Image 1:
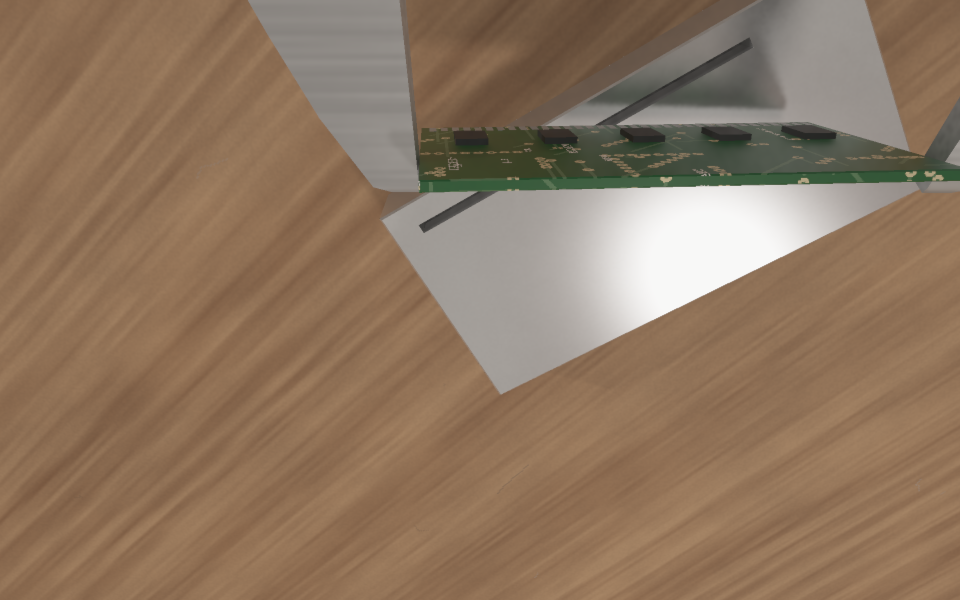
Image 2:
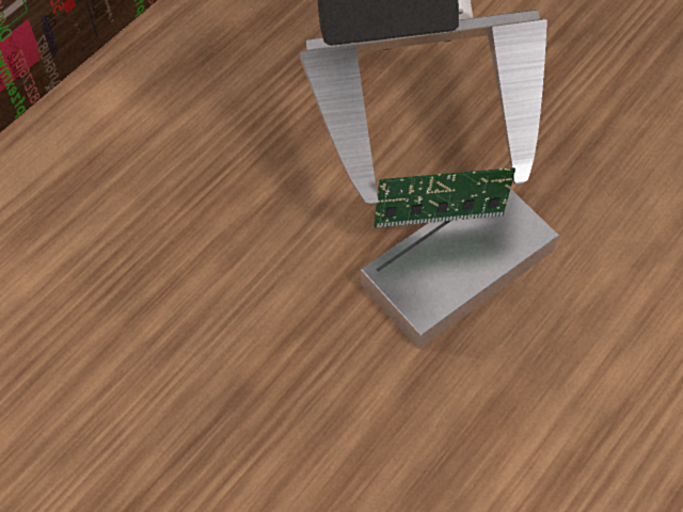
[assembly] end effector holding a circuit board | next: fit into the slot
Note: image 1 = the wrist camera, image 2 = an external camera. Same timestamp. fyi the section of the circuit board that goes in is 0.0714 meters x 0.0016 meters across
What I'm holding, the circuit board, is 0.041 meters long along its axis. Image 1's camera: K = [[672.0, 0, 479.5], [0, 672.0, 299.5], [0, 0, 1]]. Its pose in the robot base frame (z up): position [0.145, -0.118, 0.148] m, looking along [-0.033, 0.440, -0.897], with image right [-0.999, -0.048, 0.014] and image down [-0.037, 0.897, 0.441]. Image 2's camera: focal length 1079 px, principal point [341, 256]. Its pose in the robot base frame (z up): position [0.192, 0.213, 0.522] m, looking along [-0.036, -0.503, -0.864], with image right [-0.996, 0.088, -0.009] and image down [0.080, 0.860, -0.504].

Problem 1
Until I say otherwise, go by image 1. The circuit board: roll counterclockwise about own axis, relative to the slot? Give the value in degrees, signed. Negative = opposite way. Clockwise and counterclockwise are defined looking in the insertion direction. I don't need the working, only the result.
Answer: -30
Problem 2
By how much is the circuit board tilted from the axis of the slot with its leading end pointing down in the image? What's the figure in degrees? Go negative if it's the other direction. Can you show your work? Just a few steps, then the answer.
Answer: Leading end at [617, 129]
30 mm back along its center line: [671, 163]
If it were straight, that would be at [658, 173]
The difference has a component of 10.8 px up in the image
At about 6.96 px/mm, that's 10.8 / 6.96 = 1.6 mm
Its back end leans asin(1.6 / 30) = 3° that way, so its leading end points down in the image
=> 3
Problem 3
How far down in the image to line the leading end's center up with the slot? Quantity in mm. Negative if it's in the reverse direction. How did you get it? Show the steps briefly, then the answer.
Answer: Leading end at [617, 129], slot at [576, 141]
Gap along the axis ≈ 7.4 mm
Pushed straight in, it lands at [609, 121]
Its miss has a component of 20.0 px up in the image
Scale that way ≈ 5.21 px/mm
Offset = 20.0 / 5.21 = 3.8 mm
=> 3.8
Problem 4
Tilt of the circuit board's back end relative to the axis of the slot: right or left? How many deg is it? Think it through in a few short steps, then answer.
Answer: Leading end at [617, 129]
30 mm back along its center line: [671, 163]
If it were straight, that would be at [658, 173]
The difference has a component of 11.8 px right
At about 7.0 px/mm, that's 11.8 / 7.0 = 1.7 mm
Its back end leans asin(1.7 / 30) = 3° that way, so its leading end points left
=> 3° right
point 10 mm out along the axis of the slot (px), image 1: [584, 153]
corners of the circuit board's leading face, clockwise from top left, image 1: [429, 127], [799, 121], [797, 130], [429, 136]
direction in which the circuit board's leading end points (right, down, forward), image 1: [-0.07, -0.39, 0.92]
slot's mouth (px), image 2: [428, 235]
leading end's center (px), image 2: [438, 220]
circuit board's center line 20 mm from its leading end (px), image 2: [443, 198]
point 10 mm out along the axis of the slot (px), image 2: [429, 225]
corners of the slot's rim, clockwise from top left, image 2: [377, 268], [474, 200], [477, 203], [379, 270]
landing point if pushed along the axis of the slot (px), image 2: [437, 227]
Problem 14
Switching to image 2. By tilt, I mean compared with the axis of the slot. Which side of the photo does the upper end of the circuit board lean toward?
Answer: The right.
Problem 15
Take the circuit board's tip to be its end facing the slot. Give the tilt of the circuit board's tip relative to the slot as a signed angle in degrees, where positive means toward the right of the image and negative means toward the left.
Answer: -2°
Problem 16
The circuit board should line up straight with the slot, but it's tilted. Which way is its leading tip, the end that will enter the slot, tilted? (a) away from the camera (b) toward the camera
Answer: b
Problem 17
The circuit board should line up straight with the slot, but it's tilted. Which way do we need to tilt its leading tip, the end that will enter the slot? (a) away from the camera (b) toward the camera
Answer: a
